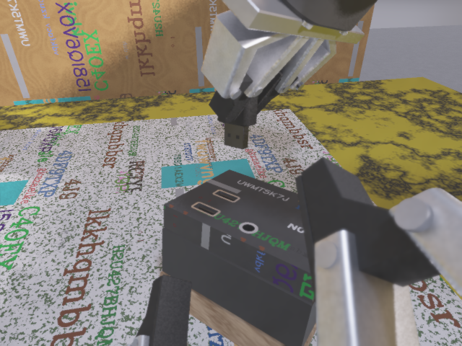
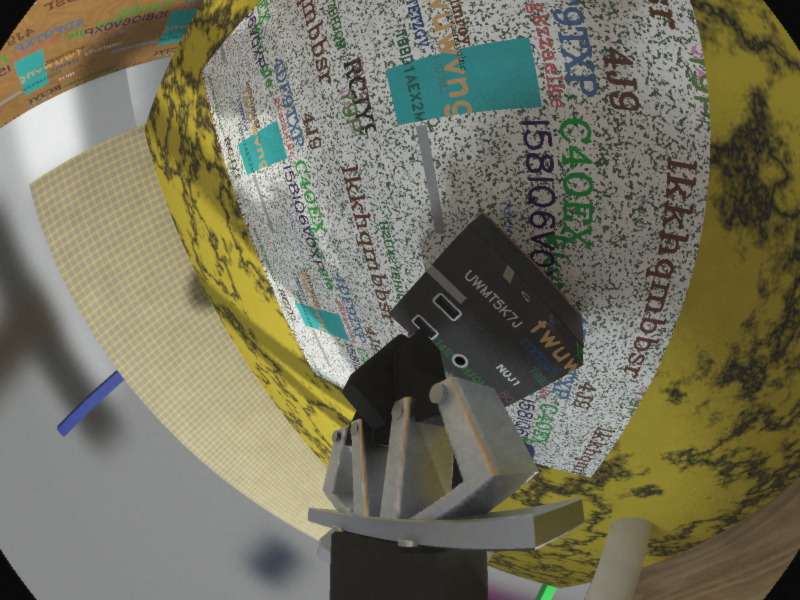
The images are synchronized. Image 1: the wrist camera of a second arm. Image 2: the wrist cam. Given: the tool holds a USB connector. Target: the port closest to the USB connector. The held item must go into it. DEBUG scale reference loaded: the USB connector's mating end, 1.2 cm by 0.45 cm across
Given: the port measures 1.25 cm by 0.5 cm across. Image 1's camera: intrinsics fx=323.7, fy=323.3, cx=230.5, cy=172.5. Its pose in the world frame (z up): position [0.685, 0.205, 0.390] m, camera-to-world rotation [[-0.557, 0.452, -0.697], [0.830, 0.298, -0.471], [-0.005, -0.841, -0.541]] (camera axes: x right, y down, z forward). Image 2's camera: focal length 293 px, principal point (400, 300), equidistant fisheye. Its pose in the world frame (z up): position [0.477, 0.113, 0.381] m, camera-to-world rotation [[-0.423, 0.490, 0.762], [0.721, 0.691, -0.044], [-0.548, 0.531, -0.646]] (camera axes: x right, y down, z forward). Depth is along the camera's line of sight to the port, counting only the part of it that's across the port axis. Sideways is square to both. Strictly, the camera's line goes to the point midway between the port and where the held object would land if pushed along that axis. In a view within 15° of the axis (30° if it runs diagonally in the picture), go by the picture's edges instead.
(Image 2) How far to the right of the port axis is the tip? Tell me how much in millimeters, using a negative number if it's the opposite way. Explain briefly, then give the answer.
Tip at (427, 342), port at (447, 307)
Gap along the axis ≈ 28.4 mm
Pushed straight in, it lands at (452, 307)
Its miss has a component of 4.4 px to the right
Scale that way ≈ 2.18 px/mm
Offset = 4.4 / 2.18 = 2.0 mm
Answer: 2.0

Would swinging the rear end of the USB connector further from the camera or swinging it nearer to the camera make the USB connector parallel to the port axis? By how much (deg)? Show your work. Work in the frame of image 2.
Tip at (427, 342)
30 mm back along its center line: (383, 387)
If it were straight, that would be at (388, 394)
The difference has a component of 2.8 px nearer to the camera
At about 1.83 px/mm, that's 2.8 / 1.83 = 1.5 mm
Its rear end leans asin(1.5 / 30) = 3° that way, so its tip points further from the camera
Answer: further, 3 degrees

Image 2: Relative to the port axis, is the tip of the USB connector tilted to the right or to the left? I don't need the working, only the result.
right

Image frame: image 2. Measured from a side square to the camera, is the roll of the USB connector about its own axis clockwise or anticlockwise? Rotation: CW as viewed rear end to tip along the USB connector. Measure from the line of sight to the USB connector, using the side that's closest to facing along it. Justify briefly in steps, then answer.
Across its tip, its midline runs from (417, 329) to (437, 354)
Square to the camera, that would run from (416, 331) to (439, 352)
So it's rolled about 10° clockwise
Answer: clockwise

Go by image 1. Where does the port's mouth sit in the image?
(226, 195)

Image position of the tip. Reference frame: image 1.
(235, 146)

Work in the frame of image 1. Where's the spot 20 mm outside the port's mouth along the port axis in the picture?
(229, 161)

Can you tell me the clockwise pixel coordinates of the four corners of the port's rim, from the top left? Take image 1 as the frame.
(214, 193), (219, 190), (238, 198), (233, 201)

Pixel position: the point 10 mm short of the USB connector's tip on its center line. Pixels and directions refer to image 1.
(236, 126)

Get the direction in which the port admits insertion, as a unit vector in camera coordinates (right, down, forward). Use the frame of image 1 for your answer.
[-0.09, 0.90, 0.42]

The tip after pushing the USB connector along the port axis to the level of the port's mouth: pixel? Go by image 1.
(230, 195)
